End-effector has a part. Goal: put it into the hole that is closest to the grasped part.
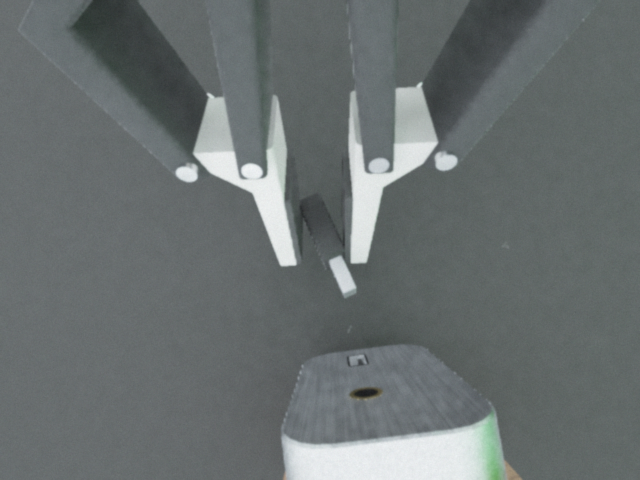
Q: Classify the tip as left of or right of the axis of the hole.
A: Right

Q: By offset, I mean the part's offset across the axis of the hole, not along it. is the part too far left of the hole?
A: no

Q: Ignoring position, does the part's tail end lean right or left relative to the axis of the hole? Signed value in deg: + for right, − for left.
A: -16

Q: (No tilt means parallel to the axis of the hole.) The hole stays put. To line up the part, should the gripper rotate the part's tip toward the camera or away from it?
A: Rotate the tip 12° away from the camera.

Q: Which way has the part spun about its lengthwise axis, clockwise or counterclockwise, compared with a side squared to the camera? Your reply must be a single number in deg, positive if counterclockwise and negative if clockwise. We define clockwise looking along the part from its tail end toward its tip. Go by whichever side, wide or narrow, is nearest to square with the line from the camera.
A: 3
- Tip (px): (350, 293)
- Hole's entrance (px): (357, 360)
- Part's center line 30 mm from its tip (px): (315, 217)
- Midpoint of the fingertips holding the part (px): (322, 238)
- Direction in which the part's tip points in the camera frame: [0.38, 0.87, -0.31]
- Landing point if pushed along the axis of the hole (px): (359, 359)
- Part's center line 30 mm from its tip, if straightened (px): (337, 206)
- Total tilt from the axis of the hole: 20 degrees
